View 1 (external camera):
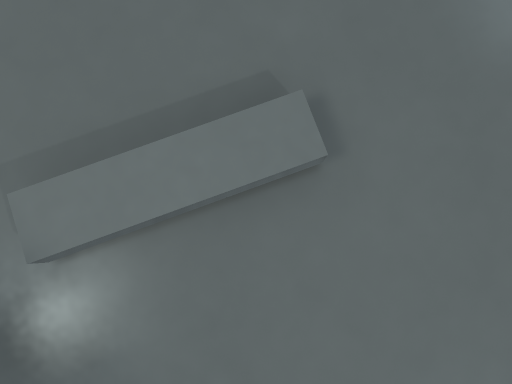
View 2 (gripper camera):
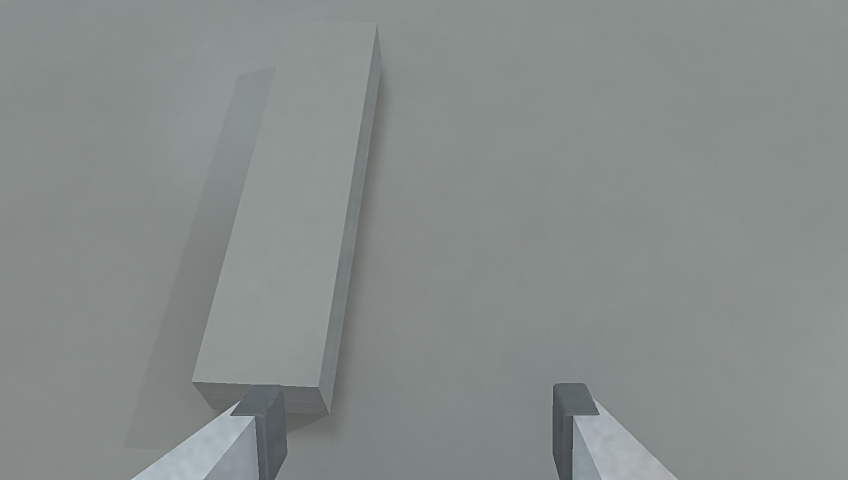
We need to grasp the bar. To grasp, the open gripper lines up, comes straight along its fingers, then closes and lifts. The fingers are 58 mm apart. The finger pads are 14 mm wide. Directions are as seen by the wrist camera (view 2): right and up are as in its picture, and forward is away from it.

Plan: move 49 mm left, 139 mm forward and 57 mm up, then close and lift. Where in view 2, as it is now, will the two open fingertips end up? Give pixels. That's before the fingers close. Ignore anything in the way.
(232, 197) and (372, 194)

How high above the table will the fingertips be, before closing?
8 mm

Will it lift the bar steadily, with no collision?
Yes.
